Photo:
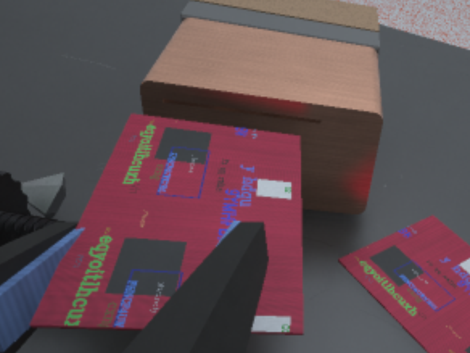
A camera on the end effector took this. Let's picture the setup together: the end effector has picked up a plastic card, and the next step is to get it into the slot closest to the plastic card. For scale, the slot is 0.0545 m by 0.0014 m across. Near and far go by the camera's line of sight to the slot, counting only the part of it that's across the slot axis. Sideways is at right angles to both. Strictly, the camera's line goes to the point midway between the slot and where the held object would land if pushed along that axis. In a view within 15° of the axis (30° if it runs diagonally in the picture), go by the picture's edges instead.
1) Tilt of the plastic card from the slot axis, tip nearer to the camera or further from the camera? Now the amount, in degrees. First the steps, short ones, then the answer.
If it were straight, the plastic card would be seen about 34° from end-on
It's seen about 31° from end-on
Its rear end leans 34 - 31 = 3° nearer to the camera, so its tip points further from the camera
Answer: 3 degrees further
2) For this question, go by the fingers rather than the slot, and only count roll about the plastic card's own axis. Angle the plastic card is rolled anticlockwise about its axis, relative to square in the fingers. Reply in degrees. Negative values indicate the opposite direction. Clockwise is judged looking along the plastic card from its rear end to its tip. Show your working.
Across its tip, its midline runs from (136, 114) to (296, 136)
Square in the fingers, that would run from (140, 131) to (296, 120)
So it's rolled about 14° clockwise
Answer: -14
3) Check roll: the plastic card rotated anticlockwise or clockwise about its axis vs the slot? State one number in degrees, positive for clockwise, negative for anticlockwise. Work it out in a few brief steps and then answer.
Across its tip, its midline runs from (136, 114) to (296, 136)
Matched to the slot, that would run from (136, 118) to (296, 132)
So it's rolled about 3° clockwise
Answer: 3
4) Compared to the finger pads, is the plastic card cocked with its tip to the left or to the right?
Left
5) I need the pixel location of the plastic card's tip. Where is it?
(219, 125)
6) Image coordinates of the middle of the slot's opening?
(243, 111)
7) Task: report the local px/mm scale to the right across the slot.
3.0
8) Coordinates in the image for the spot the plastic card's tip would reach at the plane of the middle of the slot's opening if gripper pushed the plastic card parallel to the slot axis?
(225, 109)
